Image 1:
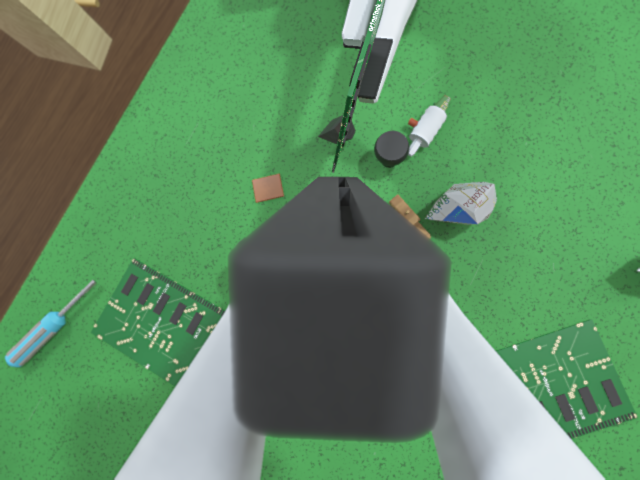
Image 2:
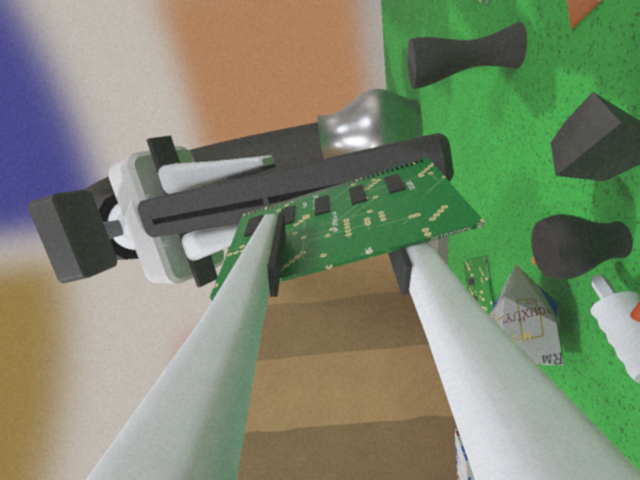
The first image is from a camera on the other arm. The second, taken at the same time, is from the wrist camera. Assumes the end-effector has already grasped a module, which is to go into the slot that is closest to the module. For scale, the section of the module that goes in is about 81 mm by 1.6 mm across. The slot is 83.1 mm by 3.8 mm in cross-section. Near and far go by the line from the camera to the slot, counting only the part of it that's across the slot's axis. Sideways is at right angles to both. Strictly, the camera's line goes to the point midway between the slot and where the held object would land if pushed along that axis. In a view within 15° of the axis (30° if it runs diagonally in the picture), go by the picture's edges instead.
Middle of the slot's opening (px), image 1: [342, 180]
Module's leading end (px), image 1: [339, 143]
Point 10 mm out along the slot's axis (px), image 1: [343, 158]
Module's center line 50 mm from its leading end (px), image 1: [369, 45]
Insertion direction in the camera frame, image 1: [-0.01, 0.98, 0.21]
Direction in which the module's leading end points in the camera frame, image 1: [-0.29, 0.94, -0.15]
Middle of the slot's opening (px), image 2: [342, 187]
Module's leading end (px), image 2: [332, 188]
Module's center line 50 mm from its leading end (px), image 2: [338, 247]
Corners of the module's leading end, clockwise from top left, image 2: [246, 212], [423, 158], [423, 162], [248, 215]
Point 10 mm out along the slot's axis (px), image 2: [334, 190]
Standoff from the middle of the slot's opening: 16.3 mm
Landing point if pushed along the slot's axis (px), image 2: [346, 181]
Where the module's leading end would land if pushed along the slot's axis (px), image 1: [338, 180]

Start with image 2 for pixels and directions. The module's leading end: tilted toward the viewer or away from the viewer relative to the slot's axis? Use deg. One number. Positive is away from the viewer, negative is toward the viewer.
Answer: 17

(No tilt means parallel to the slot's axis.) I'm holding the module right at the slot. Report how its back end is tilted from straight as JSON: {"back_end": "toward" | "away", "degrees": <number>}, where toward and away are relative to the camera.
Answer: {"back_end": "toward", "degrees": 17}

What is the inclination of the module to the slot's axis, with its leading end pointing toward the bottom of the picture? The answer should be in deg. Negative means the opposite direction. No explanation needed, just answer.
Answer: -20

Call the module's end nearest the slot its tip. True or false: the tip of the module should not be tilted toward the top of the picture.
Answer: True

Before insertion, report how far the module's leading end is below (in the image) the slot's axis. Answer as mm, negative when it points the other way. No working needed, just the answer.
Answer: -1.4

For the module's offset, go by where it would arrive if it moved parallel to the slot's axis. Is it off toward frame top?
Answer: Yes

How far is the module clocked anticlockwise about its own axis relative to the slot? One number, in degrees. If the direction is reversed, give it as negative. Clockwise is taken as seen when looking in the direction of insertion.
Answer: 2

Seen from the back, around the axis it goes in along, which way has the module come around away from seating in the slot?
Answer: Counterclockwise

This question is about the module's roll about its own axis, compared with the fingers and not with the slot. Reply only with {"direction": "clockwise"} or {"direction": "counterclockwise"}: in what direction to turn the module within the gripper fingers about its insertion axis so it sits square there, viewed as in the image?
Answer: {"direction": "clockwise"}

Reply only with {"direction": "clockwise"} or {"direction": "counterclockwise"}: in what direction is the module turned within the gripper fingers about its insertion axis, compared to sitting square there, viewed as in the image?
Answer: {"direction": "counterclockwise"}
